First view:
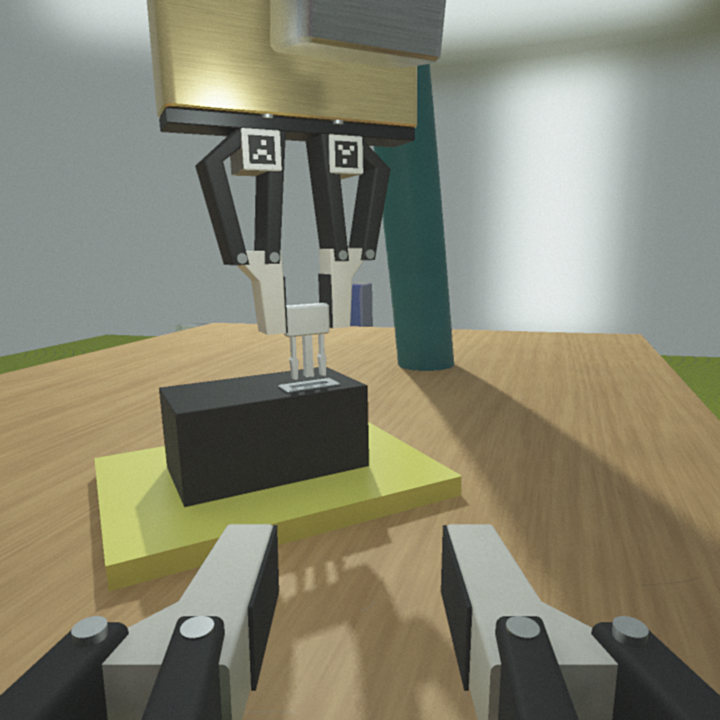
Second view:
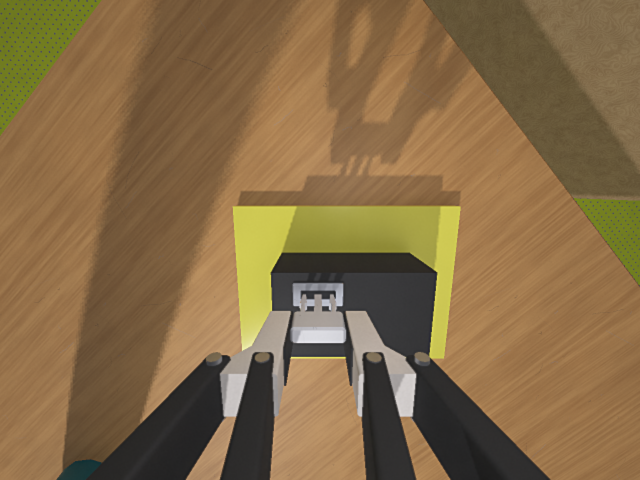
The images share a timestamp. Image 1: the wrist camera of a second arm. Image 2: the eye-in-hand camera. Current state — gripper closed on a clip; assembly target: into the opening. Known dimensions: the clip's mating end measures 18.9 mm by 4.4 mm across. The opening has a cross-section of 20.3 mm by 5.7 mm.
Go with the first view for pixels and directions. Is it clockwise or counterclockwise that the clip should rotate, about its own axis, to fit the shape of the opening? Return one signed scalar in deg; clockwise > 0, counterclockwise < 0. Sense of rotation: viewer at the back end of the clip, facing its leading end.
0.0
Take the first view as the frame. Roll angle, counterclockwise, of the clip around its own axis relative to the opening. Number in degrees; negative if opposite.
0.0
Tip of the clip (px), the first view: (308, 376)
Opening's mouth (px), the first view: (309, 384)
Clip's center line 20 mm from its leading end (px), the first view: (307, 337)
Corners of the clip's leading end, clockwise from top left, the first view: (291, 377), (322, 373), (326, 375), (294, 379)
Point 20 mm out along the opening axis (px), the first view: (307, 345)
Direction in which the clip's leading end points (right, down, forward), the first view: [0.02, 0.98, 0.20]
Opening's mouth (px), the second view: (318, 295)
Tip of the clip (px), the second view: (318, 298)
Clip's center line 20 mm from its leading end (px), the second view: (318, 316)
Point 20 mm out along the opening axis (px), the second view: (318, 312)
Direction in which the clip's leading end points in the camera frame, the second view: [0.00, -0.19, 0.98]
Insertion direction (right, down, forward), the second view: [0.00, -0.19, 0.98]
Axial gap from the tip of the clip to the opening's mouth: 4.0 mm
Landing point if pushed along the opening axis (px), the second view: (318, 295)
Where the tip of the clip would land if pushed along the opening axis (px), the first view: (309, 384)
